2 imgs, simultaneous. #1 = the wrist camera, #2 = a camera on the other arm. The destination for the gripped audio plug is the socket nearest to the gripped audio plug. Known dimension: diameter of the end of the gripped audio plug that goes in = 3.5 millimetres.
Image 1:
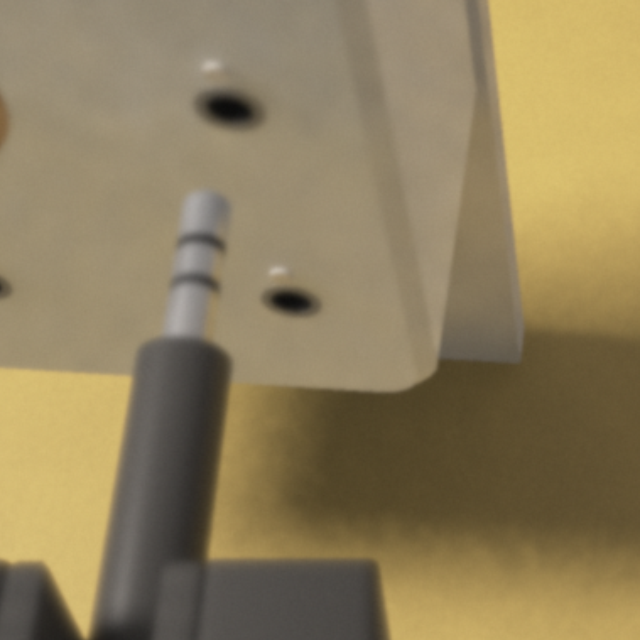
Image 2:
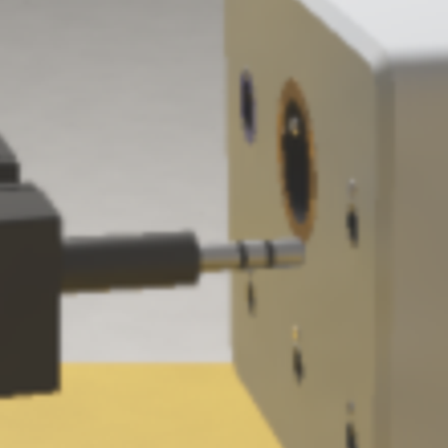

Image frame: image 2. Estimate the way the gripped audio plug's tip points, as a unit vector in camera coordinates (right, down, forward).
[0.93, -0.12, 0.36]
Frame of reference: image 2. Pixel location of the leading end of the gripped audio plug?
(302, 252)
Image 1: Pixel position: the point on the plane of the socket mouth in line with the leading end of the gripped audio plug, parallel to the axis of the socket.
(224, 134)
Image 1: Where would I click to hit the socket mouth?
(229, 109)
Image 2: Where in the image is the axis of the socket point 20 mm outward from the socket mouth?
(192, 237)
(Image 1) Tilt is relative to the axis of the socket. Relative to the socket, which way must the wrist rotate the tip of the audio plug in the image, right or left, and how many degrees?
Right, 4 degrees
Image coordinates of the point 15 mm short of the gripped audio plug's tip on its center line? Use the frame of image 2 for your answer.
(185, 259)
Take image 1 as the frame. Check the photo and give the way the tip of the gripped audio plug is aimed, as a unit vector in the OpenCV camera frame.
[0.00, -0.77, 0.63]
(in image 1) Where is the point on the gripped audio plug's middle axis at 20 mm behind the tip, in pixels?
(172, 437)
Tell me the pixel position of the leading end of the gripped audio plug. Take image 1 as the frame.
(208, 199)
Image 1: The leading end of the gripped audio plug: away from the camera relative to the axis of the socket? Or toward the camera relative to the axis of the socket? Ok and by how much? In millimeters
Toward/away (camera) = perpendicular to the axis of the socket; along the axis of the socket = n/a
3.4 mm away
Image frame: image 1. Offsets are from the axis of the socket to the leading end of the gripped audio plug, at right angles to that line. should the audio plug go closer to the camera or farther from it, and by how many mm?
closer to the camera, 3.4 mm
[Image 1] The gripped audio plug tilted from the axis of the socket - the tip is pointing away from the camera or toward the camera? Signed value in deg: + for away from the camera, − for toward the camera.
4
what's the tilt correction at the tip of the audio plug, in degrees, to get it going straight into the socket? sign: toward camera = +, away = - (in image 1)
+4°
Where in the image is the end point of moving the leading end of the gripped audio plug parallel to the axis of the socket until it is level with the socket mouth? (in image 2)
(350, 248)
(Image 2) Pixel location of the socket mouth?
(353, 225)
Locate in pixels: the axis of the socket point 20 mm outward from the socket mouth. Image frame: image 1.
(172, 342)
